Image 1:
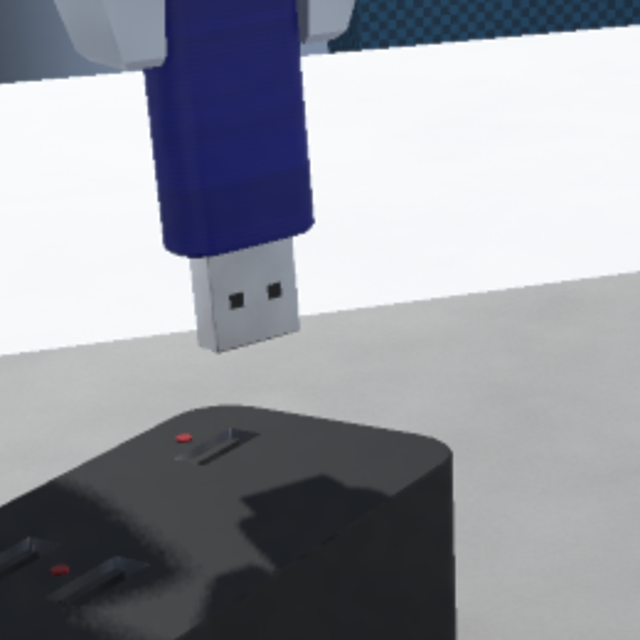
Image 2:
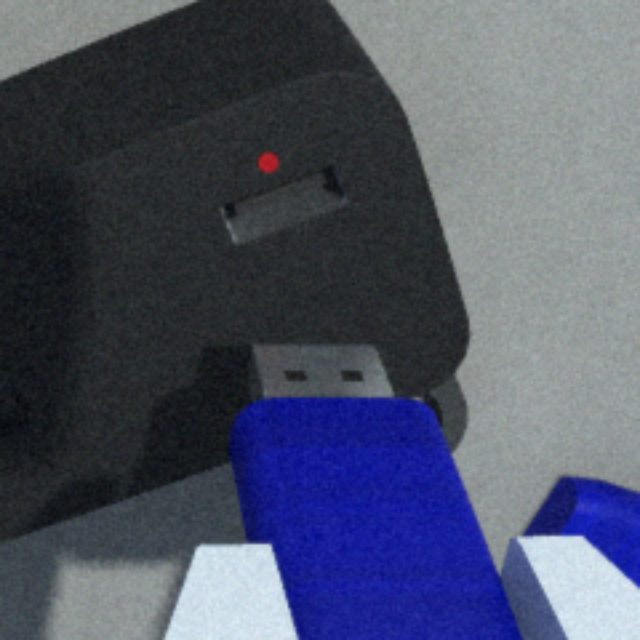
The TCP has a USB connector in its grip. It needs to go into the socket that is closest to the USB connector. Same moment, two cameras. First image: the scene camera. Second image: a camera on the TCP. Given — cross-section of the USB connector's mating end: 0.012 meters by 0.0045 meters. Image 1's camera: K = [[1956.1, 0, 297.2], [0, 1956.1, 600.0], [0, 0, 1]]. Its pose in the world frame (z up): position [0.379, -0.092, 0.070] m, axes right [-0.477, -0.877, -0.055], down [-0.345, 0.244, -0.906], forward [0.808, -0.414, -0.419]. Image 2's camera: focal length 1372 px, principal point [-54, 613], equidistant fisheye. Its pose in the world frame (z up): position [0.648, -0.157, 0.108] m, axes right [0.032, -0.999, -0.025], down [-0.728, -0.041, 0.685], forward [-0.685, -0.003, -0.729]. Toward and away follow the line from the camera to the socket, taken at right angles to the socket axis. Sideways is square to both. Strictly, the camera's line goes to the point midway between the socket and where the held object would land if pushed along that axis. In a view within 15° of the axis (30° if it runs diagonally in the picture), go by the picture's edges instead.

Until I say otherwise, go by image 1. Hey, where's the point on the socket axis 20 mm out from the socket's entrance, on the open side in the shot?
[205, 292]

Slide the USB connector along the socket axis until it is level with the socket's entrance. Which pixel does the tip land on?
[258, 464]

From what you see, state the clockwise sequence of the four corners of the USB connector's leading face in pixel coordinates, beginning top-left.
[197, 346], [281, 323], [302, 330], [217, 354]

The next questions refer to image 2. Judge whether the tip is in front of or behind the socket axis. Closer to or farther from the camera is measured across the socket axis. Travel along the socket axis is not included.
behind

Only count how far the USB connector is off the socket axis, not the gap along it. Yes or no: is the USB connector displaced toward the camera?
No

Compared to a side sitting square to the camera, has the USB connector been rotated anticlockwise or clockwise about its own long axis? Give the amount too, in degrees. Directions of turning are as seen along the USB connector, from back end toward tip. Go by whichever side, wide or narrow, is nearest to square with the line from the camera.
clockwise, 20 degrees

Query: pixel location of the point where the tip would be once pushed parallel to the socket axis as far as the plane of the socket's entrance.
[282, 281]

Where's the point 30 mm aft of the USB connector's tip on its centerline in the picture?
[373, 568]

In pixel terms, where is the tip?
[311, 364]

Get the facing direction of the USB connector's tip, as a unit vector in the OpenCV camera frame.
[0.05, -0.67, 0.74]

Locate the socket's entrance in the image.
[284, 205]

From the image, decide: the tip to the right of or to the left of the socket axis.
left

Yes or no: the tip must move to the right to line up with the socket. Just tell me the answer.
yes

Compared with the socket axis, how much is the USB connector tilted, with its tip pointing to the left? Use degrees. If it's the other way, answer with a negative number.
-1

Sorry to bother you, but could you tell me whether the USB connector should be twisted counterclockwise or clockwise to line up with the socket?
Counterclockwise

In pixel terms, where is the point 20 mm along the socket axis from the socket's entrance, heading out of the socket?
[324, 305]

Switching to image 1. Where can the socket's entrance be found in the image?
[217, 446]

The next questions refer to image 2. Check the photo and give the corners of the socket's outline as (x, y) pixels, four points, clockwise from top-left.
[218, 206], [334, 163], [349, 204], [235, 246]

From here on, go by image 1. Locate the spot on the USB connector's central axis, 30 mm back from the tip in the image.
[224, 83]

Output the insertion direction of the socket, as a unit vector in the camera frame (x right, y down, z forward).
[0.05, 0.91, 0.42]

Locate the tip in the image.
[250, 338]

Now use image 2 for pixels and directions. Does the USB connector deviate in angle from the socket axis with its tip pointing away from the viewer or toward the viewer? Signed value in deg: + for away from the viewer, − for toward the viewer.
2

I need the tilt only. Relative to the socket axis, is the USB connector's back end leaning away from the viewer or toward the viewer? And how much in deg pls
toward, 2 degrees

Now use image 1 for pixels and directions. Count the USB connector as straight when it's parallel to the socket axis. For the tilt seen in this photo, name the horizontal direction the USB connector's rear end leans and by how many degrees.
Left, 2°

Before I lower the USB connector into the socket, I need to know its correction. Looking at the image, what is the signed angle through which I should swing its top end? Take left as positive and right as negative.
-2°
